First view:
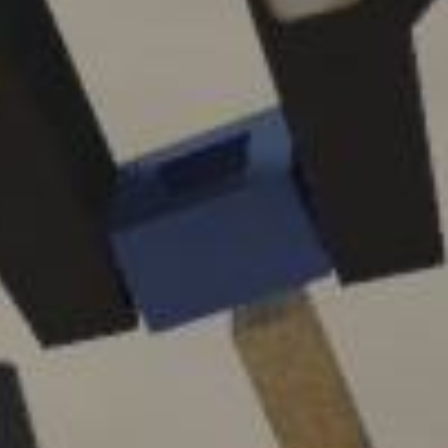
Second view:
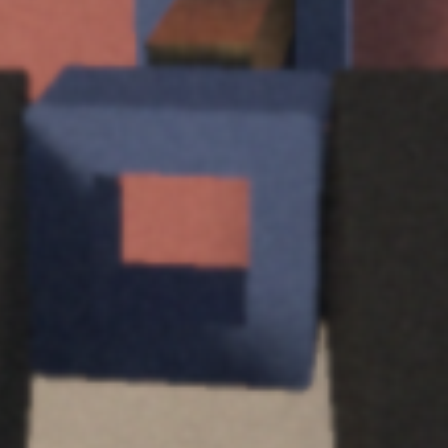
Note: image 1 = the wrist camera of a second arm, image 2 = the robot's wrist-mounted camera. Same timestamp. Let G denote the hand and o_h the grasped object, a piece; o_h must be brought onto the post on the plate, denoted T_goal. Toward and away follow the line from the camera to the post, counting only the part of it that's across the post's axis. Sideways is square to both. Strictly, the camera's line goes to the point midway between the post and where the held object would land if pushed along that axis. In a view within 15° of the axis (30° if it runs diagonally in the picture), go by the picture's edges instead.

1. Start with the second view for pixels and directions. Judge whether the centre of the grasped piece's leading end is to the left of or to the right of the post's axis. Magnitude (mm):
right, 2.4 mm
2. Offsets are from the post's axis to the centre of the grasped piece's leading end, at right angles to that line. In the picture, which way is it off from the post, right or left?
right
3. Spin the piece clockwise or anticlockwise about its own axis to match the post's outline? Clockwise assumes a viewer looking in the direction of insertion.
anticlockwise
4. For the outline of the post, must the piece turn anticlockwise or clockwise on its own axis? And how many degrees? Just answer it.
anticlockwise, 1.9°
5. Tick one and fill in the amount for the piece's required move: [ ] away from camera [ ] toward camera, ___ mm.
Toward camera, 4.6 mm
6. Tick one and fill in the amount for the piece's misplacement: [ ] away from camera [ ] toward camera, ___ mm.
Away from camera, 4.6 mm
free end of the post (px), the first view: x=267, y=307
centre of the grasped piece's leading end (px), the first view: x=243, y=267
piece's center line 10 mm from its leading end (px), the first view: x=203, y=176
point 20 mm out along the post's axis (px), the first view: x=190, y=129
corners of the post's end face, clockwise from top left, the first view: x=231, y=304, x=303, y=279, x=304, y=311, x=230, y=336
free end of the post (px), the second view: x=199, y=94
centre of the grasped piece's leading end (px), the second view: x=192, y=196
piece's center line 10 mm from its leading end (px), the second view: x=172, y=245
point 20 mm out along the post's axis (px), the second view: x=158, y=178
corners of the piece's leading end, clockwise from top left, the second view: x=59, y=62, x=329, y=70, x=323, y=327, x=64, y=315
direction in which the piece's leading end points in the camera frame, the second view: [0.13, -0.28, 0.95]
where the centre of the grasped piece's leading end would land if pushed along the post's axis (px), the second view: x=205, y=166
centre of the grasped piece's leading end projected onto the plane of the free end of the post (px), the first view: x=270, y=329
